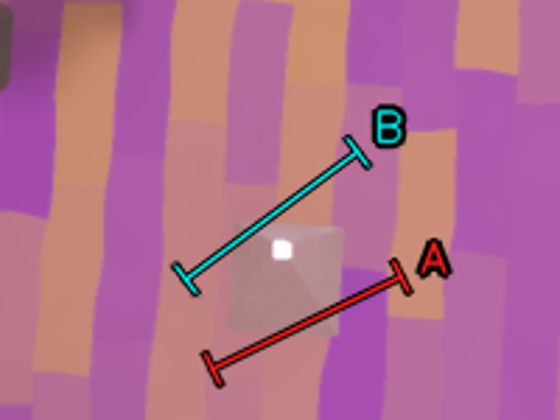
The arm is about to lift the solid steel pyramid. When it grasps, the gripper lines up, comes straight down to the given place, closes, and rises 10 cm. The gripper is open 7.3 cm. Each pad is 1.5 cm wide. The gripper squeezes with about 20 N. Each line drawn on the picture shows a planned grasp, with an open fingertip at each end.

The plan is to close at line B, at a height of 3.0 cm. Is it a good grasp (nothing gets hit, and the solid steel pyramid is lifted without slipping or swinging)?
No
